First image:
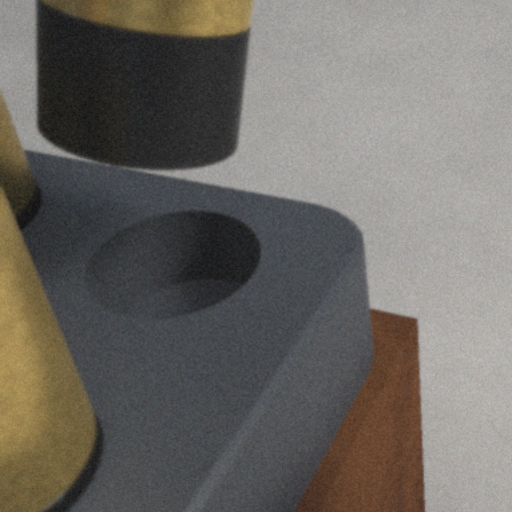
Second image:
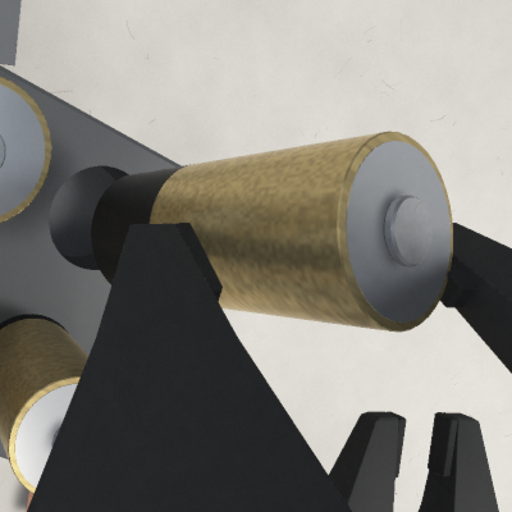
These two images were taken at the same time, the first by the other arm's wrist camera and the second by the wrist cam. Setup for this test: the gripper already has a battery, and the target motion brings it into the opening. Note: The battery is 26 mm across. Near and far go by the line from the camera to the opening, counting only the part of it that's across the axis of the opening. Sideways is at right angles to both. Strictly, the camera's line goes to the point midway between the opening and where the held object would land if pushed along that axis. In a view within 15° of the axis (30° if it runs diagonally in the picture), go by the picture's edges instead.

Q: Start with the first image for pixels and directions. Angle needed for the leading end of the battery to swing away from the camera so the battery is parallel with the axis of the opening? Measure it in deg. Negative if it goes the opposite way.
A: 7.2
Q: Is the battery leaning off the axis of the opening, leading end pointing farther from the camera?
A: No
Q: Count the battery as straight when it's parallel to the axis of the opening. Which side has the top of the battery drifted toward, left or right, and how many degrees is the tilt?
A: Right, 16.7°
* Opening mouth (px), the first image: (174, 260)
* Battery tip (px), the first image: (141, 135)
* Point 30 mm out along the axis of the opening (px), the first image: (125, 81)
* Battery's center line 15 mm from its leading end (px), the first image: (146, 24)
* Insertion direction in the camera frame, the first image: [0.02, 0.76, 0.65]
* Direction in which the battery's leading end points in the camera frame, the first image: [-0.20, 0.87, 0.46]
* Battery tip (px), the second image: (140, 235)
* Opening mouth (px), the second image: (99, 218)
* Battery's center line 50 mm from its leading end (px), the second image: (402, 231)
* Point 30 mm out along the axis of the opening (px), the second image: (158, 243)
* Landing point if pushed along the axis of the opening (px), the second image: (100, 218)
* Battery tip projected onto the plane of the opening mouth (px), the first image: (175, 260)
